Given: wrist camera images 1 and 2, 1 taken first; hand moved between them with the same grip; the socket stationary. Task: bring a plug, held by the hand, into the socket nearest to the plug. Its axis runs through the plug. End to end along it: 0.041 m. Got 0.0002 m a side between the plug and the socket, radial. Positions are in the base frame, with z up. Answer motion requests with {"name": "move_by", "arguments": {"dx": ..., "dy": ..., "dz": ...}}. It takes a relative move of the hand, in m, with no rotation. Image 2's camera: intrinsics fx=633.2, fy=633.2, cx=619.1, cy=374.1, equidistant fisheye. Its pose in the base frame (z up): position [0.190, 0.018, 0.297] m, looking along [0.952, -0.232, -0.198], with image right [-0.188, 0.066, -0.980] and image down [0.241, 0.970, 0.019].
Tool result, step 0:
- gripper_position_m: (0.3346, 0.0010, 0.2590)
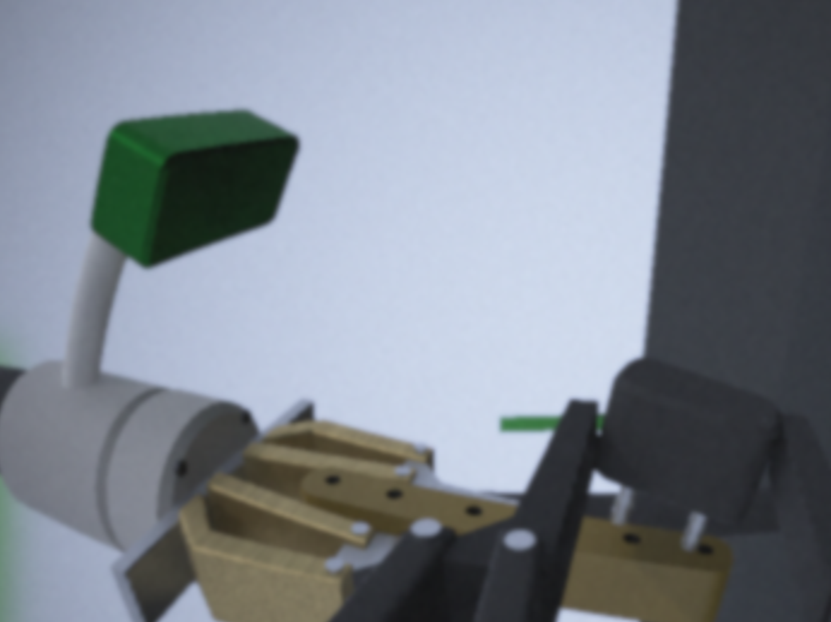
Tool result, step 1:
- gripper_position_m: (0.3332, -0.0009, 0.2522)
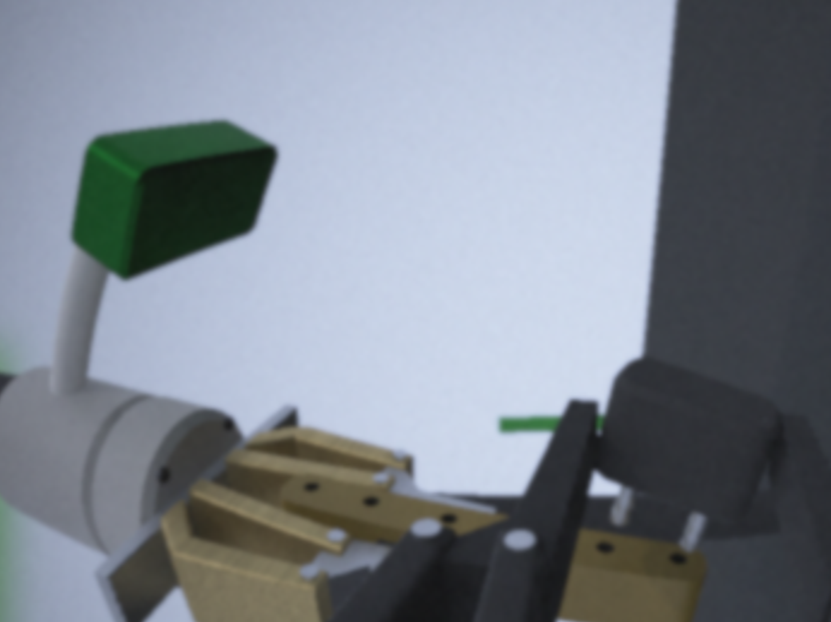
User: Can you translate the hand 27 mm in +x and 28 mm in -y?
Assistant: {"name": "move_by", "arguments": {"dx": 0.0270, "dy": -0.0280, "dz": 0.0000}}
